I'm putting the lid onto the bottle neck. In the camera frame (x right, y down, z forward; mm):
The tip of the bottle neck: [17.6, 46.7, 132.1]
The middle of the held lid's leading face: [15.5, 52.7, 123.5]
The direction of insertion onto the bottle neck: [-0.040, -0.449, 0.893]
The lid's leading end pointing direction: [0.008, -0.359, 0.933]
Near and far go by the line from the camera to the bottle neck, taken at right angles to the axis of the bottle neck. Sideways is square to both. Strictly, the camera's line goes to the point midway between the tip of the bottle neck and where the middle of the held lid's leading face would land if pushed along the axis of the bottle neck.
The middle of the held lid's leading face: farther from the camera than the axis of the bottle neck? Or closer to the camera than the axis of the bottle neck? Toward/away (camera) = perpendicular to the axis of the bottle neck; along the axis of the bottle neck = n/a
farther

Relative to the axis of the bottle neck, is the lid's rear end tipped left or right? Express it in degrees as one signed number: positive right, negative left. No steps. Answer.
-2

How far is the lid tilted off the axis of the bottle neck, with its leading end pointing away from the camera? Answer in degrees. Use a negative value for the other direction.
+6

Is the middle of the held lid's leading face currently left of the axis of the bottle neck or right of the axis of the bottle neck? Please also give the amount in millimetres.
left, 3 mm
